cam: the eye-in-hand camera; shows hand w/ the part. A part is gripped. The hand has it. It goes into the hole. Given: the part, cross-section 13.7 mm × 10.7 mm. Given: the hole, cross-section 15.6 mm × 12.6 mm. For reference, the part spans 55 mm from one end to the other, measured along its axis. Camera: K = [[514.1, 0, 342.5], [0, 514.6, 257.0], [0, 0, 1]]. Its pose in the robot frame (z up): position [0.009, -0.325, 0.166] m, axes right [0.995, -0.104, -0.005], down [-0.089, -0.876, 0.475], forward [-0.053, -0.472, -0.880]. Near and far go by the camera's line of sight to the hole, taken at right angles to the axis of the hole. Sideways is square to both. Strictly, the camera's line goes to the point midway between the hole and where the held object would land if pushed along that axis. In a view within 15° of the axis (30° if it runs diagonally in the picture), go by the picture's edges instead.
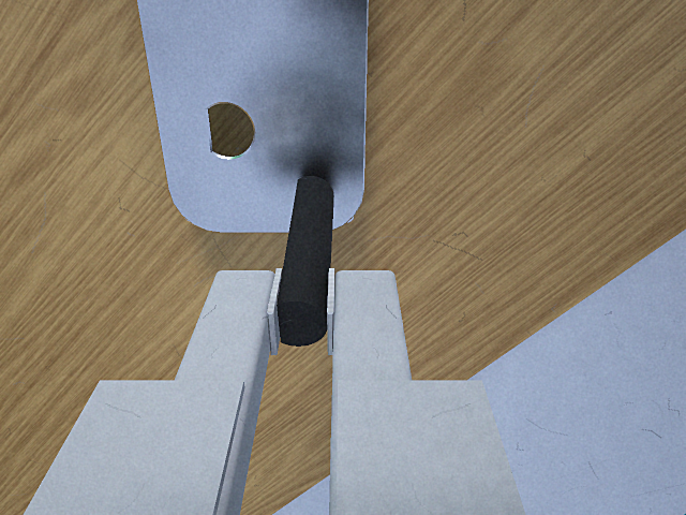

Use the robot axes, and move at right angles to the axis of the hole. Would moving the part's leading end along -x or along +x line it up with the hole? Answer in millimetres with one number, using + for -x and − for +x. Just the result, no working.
22.1

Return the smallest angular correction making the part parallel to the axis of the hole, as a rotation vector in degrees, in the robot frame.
[-9, 1, 0]

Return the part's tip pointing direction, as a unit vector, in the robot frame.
[0.02, 0.15, -0.99]

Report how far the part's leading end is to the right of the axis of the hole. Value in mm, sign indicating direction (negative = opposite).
29.9

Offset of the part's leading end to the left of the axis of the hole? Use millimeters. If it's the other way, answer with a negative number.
-29.9

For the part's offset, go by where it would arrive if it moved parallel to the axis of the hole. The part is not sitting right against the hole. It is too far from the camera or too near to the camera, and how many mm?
Too far from the camera, by 7.0 mm.

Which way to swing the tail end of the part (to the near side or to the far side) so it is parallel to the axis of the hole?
near side

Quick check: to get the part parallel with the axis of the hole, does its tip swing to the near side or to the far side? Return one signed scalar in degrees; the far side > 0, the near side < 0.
8

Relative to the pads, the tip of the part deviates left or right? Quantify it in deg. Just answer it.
right, 1 degree

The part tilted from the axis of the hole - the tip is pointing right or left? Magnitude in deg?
left, 3 degrees

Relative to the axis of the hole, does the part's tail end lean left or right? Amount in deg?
right, 3 degrees
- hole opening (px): [226, 131]
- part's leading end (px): [311, 196]
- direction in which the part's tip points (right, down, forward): [0.01, -0.60, 0.80]
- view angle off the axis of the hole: 19 degrees
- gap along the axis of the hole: 2.4 mm
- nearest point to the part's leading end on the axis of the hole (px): [224, 133]
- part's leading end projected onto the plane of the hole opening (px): [312, 193]
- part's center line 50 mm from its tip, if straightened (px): [298, 281]
